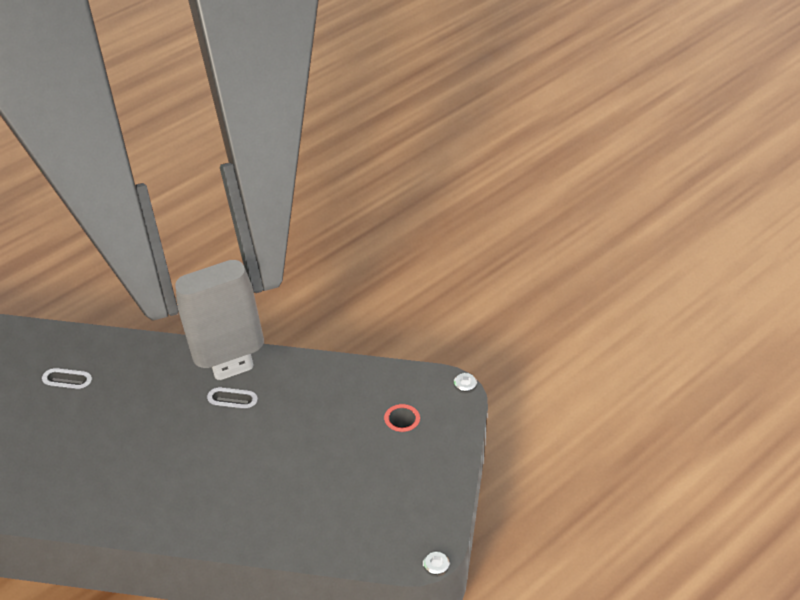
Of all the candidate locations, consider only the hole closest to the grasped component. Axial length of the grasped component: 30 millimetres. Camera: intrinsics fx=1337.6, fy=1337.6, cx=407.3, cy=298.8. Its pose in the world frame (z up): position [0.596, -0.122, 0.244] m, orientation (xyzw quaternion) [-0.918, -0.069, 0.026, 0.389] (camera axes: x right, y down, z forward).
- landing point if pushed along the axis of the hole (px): [237, 401]
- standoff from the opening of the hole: 9.7 mm
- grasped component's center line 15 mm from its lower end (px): [222, 325]
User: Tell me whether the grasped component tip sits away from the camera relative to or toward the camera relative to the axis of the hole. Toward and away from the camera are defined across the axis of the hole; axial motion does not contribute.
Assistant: toward
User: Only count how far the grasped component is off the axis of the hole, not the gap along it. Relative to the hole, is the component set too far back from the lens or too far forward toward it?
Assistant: Too far forward toward the lens, 1.3 mm.
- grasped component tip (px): [234, 370]
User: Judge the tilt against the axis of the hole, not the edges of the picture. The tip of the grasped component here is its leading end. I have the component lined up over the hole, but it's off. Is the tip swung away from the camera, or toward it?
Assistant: Away from the camera.
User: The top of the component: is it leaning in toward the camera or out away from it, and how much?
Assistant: In toward the camera, 6 degrees
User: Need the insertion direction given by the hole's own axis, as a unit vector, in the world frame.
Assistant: [0.00, 0.00, -1.00]
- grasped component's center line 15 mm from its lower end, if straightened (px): [227, 319]
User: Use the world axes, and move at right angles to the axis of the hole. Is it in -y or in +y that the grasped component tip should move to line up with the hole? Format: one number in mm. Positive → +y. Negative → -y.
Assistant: +0.9
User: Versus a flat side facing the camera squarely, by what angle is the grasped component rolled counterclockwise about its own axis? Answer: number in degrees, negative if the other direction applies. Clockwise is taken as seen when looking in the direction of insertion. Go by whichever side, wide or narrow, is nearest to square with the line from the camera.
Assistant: +6
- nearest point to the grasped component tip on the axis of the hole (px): [228, 366]
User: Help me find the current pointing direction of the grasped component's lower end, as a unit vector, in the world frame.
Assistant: [0.04, 0.12, -0.99]
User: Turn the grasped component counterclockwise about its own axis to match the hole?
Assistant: no
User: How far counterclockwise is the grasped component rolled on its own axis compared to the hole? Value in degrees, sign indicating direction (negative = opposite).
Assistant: +30
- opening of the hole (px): [232, 397]
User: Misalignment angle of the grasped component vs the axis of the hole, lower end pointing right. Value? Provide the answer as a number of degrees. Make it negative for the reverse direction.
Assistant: +5
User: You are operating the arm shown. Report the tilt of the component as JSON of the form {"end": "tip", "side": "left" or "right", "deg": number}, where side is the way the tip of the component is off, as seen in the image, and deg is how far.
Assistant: {"end": "tip", "side": "right", "deg": 5}
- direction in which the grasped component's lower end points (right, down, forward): [0.05, 0.64, 0.77]
